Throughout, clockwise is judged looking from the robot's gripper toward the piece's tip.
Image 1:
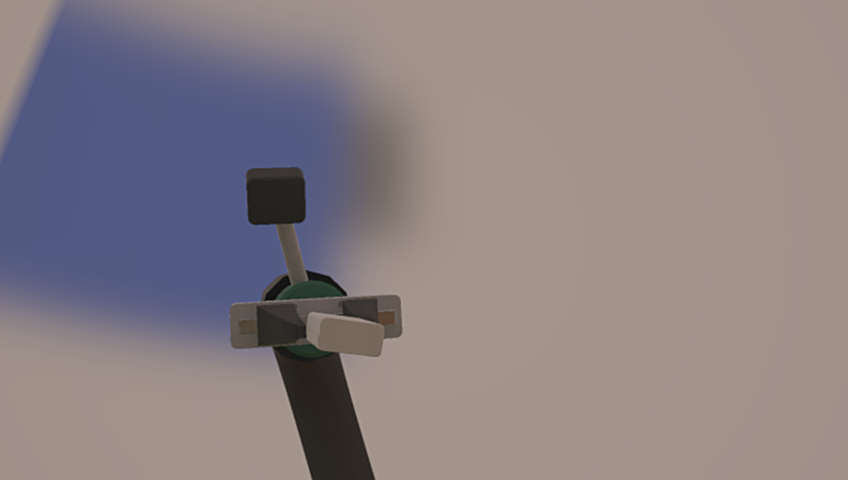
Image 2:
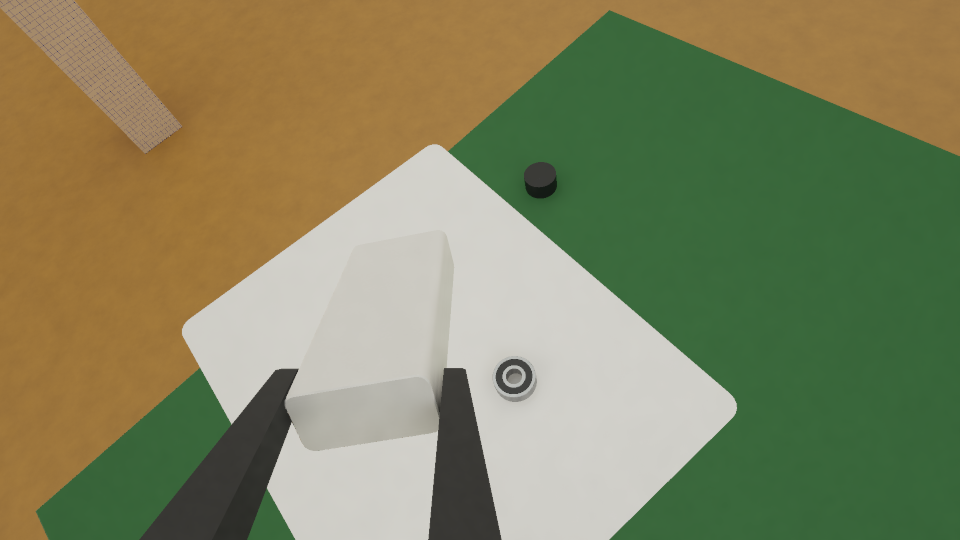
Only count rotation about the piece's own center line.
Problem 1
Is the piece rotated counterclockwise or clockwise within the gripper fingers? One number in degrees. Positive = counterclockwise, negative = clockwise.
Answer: 11
